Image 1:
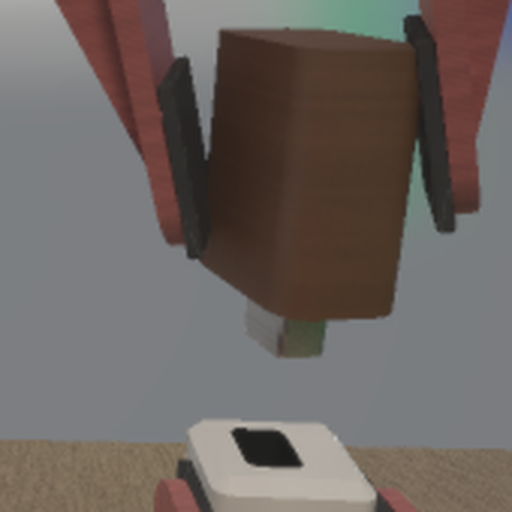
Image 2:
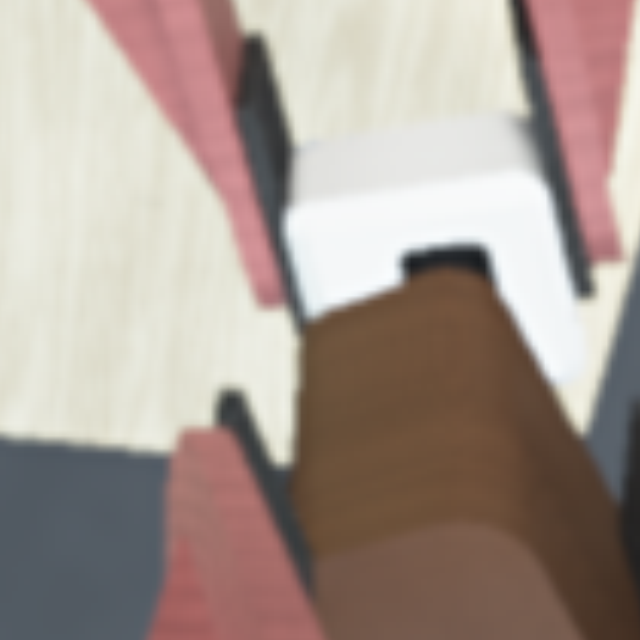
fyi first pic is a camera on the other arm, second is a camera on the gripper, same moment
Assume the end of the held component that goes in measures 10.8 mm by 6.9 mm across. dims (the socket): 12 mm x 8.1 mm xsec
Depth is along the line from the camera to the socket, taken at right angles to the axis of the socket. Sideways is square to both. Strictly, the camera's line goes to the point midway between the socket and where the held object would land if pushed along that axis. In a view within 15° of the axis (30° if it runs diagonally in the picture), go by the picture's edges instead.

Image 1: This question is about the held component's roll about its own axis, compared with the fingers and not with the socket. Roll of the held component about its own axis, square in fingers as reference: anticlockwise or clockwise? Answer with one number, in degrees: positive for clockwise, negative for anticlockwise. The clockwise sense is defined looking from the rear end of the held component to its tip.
-31
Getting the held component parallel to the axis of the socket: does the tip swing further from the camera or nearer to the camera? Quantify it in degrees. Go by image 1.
0 degrees
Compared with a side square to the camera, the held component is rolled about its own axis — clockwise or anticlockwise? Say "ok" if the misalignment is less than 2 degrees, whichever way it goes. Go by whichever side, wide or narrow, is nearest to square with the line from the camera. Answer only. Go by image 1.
anticlockwise
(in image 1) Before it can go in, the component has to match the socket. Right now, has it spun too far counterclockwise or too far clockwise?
counterclockwise
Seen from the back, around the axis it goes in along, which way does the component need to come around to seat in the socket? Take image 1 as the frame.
Clockwise
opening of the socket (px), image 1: (265, 447)
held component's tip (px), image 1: (282, 343)
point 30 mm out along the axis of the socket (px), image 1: (287, 250)
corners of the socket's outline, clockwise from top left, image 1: (228, 427), (282, 429), (306, 469), (247, 466)
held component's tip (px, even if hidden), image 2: (455, 380)
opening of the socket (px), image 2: (455, 303)
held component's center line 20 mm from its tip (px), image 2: (464, 521)
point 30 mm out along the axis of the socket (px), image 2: (468, 492)
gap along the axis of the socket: 17.1 mm
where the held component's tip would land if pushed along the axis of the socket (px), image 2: (449, 282)
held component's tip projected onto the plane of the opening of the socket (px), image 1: (270, 454)
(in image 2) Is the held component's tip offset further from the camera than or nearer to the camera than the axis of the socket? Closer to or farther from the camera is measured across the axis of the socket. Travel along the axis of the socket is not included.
nearer
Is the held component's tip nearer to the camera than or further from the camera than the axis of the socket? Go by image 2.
nearer
